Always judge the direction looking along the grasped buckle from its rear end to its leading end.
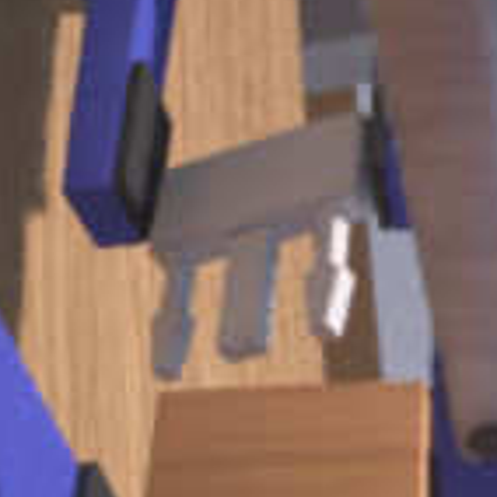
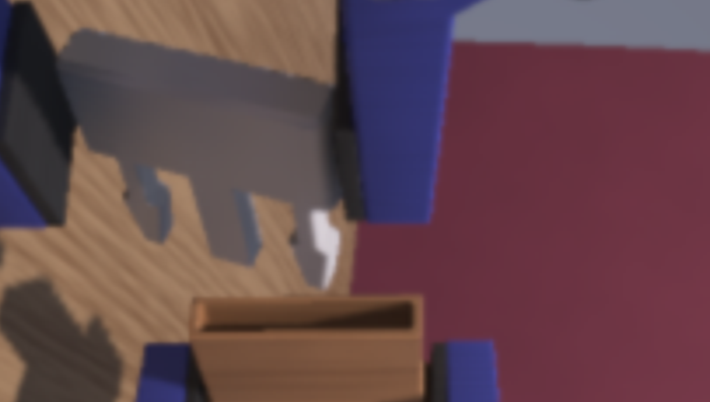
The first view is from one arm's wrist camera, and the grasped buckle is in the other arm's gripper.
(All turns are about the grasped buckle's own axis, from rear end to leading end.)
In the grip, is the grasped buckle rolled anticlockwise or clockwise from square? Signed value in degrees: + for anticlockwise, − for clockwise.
-18
